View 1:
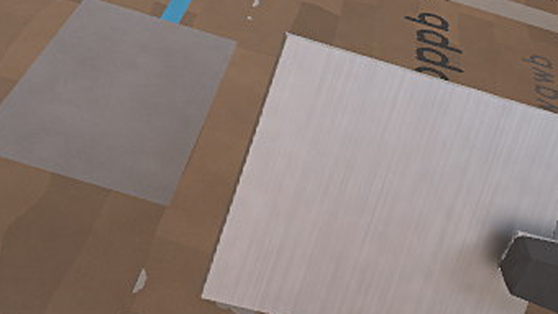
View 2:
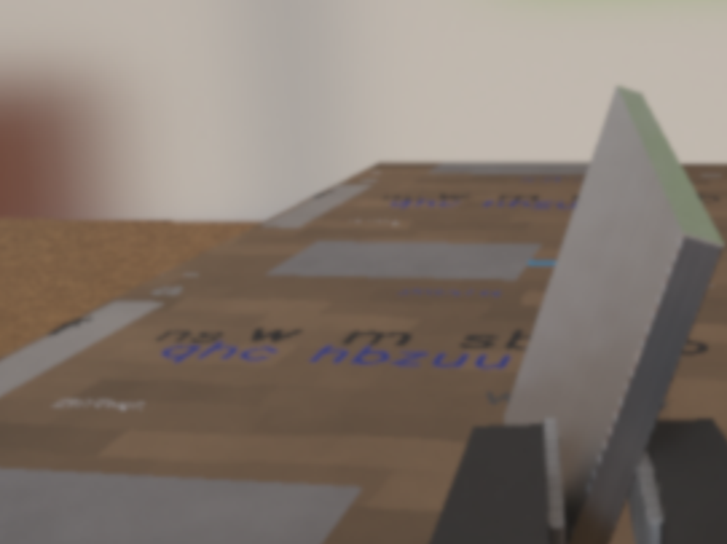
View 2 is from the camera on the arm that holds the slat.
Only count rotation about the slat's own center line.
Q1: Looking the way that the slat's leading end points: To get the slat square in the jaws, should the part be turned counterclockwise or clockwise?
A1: counterclockwise
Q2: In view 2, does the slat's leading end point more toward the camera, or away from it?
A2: away
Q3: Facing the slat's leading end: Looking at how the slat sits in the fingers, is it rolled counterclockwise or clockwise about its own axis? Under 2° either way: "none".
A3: counterclockwise
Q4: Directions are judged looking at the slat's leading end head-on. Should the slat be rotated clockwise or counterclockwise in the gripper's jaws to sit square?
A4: clockwise
